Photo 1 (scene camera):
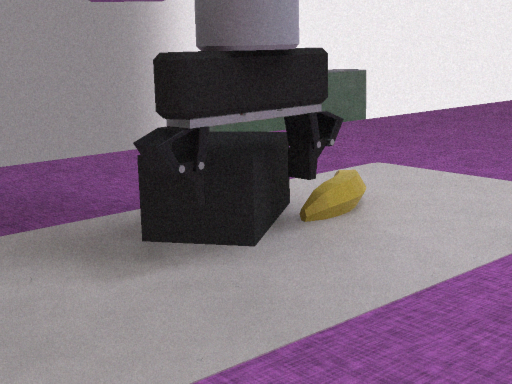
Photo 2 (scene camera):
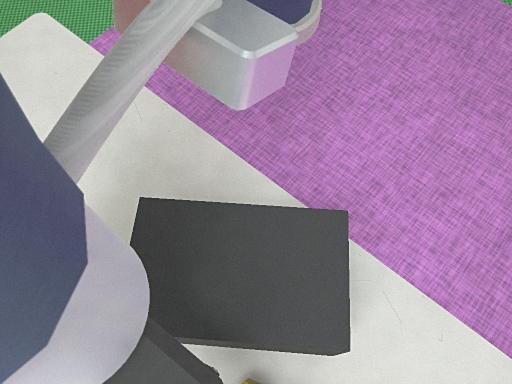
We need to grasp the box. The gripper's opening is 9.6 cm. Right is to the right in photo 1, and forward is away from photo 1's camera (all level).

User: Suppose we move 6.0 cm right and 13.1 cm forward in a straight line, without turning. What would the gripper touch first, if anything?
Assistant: The box
